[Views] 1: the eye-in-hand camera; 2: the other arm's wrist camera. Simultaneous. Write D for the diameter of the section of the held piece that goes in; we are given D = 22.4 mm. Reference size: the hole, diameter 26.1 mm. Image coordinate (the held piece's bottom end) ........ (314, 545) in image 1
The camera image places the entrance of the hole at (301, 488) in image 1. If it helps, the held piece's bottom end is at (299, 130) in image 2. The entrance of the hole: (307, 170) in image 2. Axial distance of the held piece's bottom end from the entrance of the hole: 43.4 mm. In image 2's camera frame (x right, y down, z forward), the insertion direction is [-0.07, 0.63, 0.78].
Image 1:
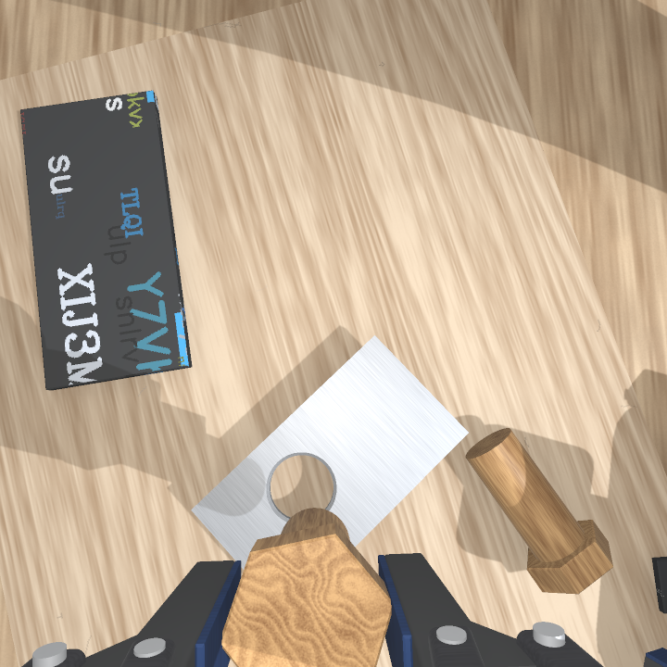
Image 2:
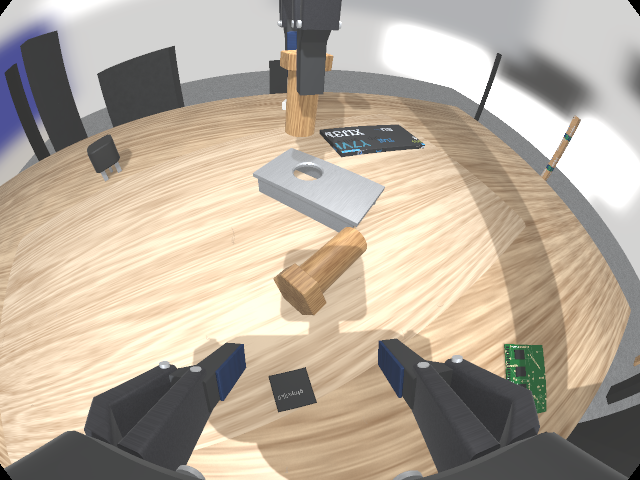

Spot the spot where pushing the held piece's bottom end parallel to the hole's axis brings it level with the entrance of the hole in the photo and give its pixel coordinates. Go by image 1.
(316, 512)
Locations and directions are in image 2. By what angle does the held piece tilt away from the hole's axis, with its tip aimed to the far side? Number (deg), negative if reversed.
-0.8
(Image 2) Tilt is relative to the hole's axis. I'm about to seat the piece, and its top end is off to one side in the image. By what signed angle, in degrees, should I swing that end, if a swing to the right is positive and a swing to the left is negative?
-2.4°
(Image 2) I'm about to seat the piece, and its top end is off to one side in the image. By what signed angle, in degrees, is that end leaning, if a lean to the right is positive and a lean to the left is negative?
2.4°
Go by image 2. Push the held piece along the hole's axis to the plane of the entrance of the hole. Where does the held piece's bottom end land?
(298, 175)
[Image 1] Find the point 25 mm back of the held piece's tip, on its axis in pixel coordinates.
(312, 568)
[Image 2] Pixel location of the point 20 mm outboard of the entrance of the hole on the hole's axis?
(308, 151)
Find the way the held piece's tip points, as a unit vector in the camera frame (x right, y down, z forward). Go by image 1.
[-0.01, 0.18, 0.98]
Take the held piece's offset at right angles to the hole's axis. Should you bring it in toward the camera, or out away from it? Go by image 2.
Out away from it
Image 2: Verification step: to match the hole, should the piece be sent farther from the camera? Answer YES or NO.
YES
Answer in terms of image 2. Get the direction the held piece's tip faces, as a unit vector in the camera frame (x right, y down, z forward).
[-0.11, 0.64, 0.76]
